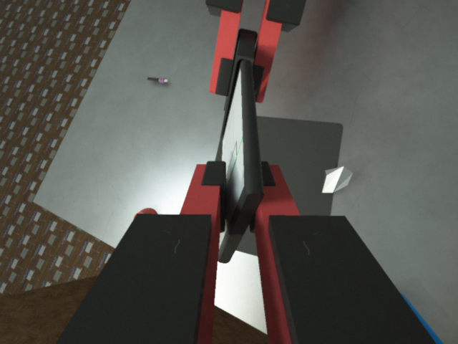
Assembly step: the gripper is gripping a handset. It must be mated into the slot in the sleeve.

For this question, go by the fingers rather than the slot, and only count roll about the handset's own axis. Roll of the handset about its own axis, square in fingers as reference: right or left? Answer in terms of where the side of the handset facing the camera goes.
Right
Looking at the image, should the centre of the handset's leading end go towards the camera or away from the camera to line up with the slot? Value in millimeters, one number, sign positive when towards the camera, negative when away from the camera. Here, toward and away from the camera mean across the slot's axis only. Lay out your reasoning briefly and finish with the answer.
Leading end at (235, 105), slot at (234, 104)
Gap along the axis ≈ 10.9 mm
Pushed straight in, it lands at (236, 97)
Its miss has a component of 7.0 px towards the camera
Scale that way ≈ 1.18 px/mm
Offset = 7.0 / 1.18 = 5.9 mm
=> -5.9
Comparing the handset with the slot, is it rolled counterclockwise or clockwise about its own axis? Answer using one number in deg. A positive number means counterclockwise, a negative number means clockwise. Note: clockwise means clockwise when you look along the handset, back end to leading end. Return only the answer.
-1
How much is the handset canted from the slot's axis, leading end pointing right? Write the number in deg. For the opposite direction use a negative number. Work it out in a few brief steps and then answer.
Leading end at (235, 105)
50 mm back along its center line: (235, 156)
If it were straight, that would be at (228, 154)
The difference has a component of 7.1 px right
At about 1.73 px/mm, that's 7.1 / 1.73 = 4.1 mm
Its back end leans asin(4.1 / 50) = 5° that way, so its leading end points left
=> -5
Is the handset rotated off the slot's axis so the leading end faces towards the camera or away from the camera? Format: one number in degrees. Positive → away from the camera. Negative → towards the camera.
0
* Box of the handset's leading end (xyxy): [223, 60, 251, 140]
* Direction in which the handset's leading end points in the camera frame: [0.02, -0.75, 0.66]
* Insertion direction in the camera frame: [0.10, -0.74, 0.66]
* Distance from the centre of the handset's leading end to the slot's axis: 6.0 mm
